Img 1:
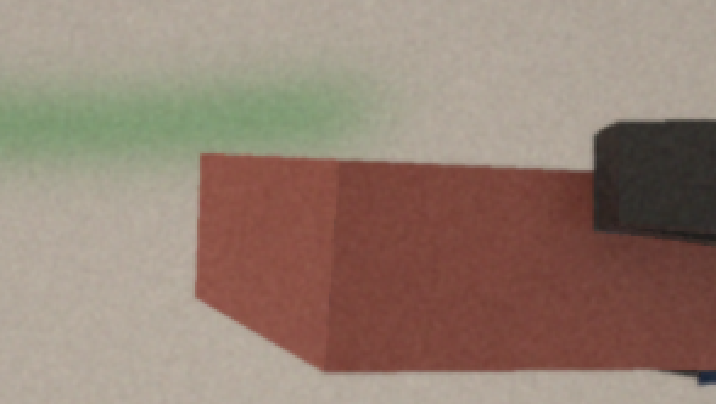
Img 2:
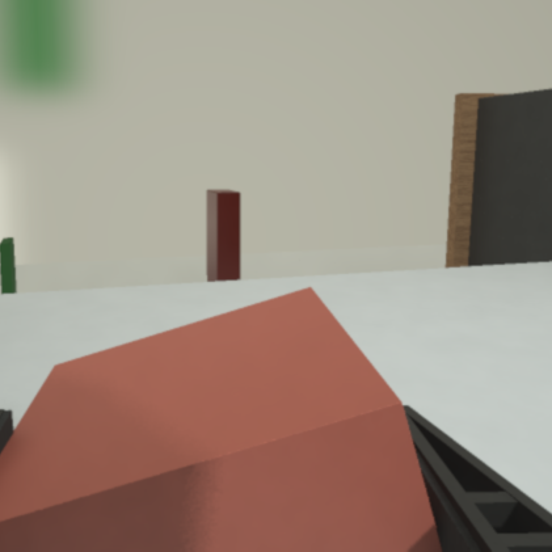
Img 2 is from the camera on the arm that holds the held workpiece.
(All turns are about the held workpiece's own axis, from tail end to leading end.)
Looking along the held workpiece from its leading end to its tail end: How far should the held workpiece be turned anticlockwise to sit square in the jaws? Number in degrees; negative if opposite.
17

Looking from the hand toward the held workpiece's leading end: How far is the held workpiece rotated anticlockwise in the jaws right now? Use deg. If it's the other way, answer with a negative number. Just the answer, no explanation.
17

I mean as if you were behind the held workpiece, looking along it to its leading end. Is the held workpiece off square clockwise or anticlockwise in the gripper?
Anticlockwise
